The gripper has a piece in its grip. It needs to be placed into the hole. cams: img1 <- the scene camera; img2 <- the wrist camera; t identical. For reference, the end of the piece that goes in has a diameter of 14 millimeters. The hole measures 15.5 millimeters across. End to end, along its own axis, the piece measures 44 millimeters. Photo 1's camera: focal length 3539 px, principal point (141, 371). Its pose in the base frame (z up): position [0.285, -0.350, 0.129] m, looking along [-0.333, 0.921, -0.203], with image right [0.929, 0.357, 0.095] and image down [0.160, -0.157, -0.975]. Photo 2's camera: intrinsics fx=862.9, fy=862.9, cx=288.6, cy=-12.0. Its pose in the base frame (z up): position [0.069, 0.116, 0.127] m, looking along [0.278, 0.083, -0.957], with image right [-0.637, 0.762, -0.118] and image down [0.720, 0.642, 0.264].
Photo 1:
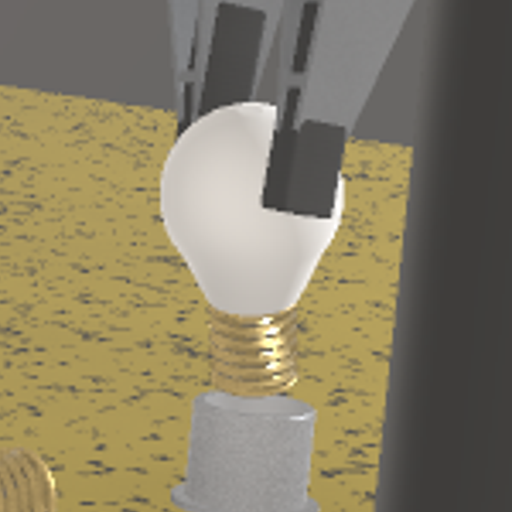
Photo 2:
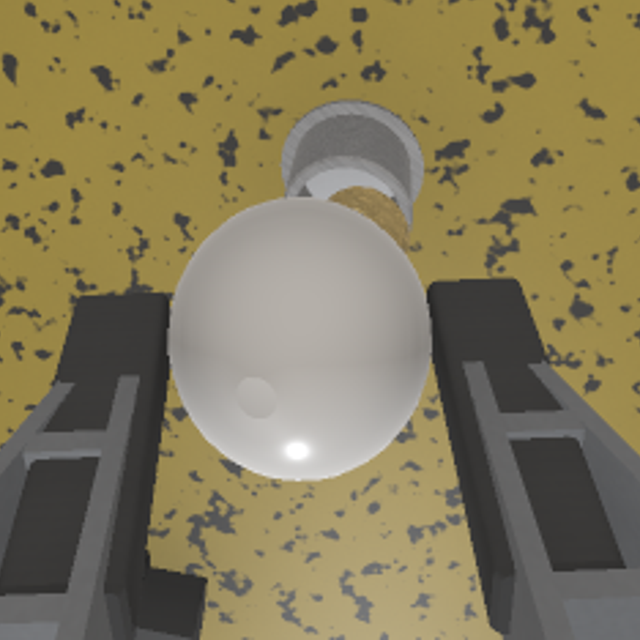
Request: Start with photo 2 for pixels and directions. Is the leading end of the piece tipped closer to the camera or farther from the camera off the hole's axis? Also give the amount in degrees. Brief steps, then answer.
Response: Leading end at (362, 233)
30 mm back along its center line: (301, 328)
If it were straight, that would be at (352, 385)
The difference has a component of 42.9 px closer to the camera
At about 7.98 px/mm, that's 42.9 / 7.98 = 5.4 mm
Its back end leans asin(5.4 / 30) = 10° that way, so its leading end points farther from the camera
Answer: farther, 10°
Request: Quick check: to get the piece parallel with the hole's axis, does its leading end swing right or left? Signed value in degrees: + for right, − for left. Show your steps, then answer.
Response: Leading end at (362, 233)
30 mm back along its center line: (301, 328)
If it were straight, that would be at (352, 385)
The difference has a component of 55.8 px left
At about 9.45 px/mm, that's 55.8 / 9.45 = 5.9 mm
Its back end leans asin(5.9 / 30) = 11° that way, so its leading end points right
Answer: -11
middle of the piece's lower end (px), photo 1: (254, 379)
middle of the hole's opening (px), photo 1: (254, 403)
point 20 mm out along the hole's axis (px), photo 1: (268, 275)
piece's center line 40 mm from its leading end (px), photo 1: (250, 136)
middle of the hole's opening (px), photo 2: (346, 217)
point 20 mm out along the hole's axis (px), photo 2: (337, 302)
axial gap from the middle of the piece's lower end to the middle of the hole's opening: 3.2 mm
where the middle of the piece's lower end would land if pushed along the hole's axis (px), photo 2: (363, 221)
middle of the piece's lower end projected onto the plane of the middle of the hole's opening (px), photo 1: (252, 399)
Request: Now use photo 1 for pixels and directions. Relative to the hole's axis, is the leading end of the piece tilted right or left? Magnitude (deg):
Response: right, 6°
